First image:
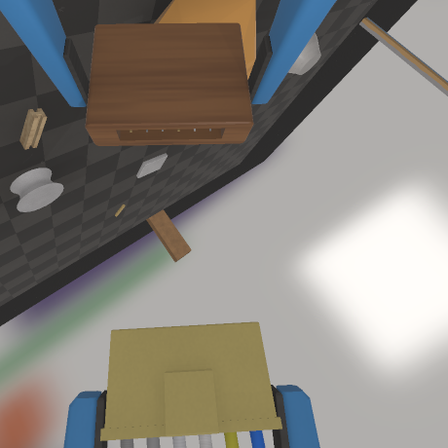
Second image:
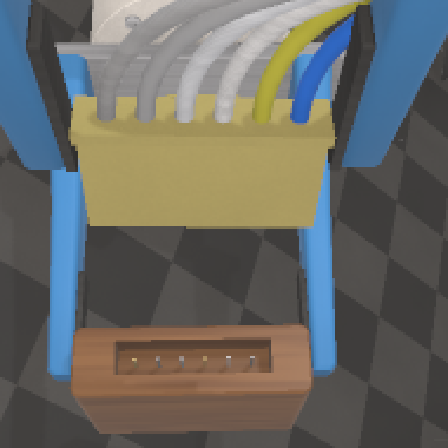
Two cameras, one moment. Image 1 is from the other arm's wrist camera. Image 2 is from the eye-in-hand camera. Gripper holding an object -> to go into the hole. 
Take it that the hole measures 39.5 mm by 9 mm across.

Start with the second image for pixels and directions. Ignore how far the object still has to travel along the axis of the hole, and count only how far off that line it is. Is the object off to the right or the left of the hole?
It's off to the right.
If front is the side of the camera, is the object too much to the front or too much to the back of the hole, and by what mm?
Too much to the back, 8.0 mm.
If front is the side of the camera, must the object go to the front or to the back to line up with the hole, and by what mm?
To the front, 8.0 mm.
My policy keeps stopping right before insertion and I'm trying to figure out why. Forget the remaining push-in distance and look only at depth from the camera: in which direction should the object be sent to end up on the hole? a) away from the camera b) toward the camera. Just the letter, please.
b
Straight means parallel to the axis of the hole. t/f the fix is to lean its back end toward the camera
true
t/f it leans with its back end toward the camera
false
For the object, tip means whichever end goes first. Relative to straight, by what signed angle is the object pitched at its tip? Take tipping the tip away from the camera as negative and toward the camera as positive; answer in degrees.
+14°
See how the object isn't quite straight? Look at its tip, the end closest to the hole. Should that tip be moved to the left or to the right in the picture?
Right
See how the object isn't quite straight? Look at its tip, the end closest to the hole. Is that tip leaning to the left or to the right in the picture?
Left
